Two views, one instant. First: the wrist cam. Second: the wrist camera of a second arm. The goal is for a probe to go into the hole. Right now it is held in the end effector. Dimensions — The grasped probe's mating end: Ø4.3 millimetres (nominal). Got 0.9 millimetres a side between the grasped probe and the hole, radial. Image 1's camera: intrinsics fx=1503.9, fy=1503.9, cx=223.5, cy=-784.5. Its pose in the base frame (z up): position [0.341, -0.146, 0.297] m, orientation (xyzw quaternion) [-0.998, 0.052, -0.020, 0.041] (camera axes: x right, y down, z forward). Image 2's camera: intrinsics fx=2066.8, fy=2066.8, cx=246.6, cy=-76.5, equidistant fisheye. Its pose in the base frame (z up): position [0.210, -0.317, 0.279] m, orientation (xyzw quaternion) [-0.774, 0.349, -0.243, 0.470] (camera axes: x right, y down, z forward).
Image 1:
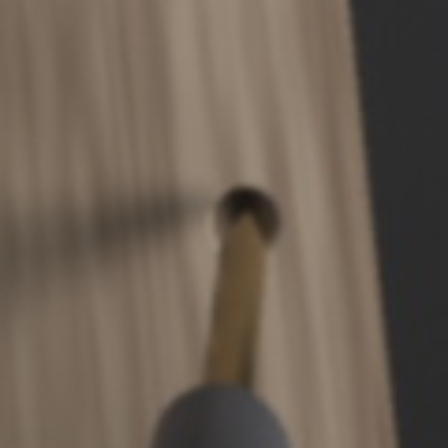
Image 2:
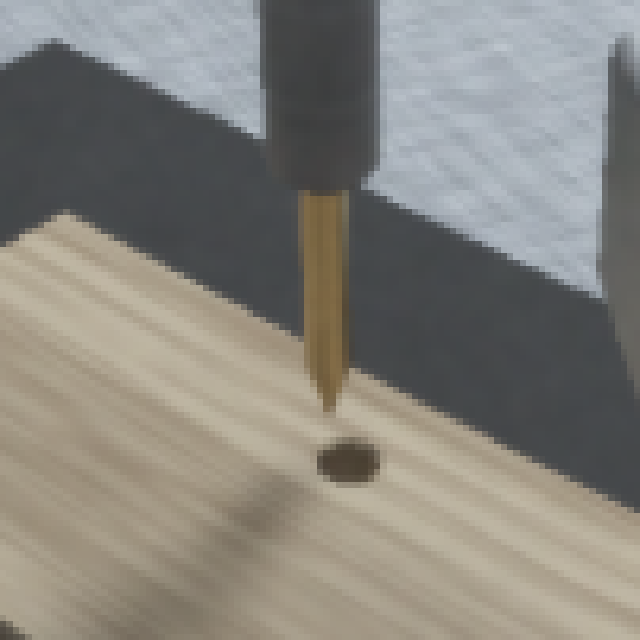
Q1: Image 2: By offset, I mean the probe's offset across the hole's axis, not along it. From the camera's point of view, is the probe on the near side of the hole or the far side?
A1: The far side.

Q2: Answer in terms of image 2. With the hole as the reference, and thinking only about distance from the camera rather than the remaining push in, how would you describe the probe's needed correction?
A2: Closer to the camera

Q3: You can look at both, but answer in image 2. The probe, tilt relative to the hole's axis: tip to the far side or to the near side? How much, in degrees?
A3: Far side, 4.5°

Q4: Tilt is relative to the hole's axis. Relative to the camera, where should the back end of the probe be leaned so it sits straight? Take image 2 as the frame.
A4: Away from the camera

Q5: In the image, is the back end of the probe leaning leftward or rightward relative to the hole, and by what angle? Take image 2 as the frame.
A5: Leftward, 4.7°

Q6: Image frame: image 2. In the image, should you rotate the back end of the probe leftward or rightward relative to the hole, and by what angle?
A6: Rightward, 4.7°
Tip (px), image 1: (247, 214)
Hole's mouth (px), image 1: (244, 223)
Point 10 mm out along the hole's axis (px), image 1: (249, 288)
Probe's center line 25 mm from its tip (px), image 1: (227, 398)
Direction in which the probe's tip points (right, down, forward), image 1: [0.08, 0.09, 0.99]
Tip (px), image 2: (329, 413)
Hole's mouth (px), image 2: (347, 460)
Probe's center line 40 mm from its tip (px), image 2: (321, 77)
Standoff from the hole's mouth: 4 mm
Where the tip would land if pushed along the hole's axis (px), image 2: (326, 445)
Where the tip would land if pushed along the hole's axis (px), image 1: (245, 190)

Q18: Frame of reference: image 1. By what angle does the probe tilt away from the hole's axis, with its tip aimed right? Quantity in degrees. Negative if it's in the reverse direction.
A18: +6.4
